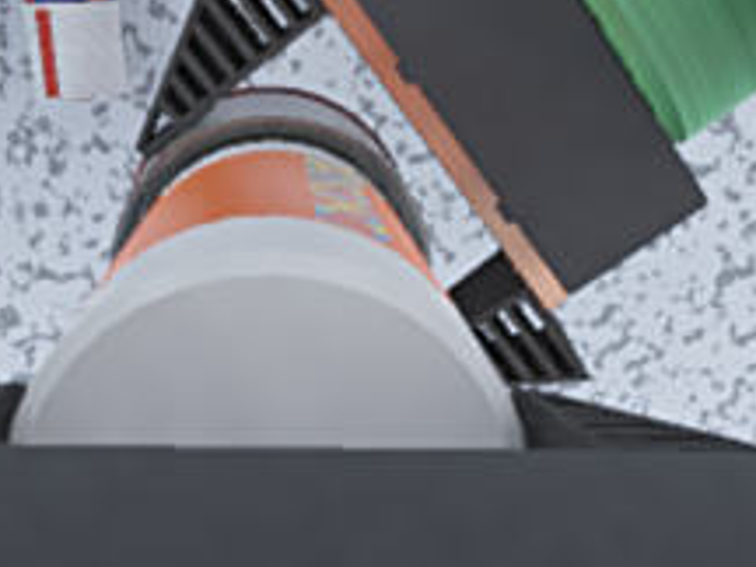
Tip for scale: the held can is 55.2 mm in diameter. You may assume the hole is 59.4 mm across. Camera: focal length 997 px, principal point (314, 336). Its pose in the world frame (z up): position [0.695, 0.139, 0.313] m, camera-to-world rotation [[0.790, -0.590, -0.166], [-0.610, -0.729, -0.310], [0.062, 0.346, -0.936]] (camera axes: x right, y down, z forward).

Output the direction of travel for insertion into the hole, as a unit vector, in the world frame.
[0.00, -0.01, -1.00]
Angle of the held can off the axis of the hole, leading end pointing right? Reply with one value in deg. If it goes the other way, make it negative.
1
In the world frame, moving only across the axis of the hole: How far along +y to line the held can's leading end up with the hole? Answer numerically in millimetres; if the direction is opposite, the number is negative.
-0.5
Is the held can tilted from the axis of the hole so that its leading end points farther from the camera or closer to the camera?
farther
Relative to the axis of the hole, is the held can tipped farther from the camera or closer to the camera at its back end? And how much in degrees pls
closer, 3 degrees
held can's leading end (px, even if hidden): (272, 278)
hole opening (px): (272, 279)
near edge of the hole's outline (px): (263, 133)
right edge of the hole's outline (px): (416, 270)
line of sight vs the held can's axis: 14 degrees
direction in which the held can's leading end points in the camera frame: [-0.04, -0.29, 0.96]
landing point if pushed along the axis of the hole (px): (272, 276)
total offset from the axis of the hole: 0.6 mm
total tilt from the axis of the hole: 3 degrees
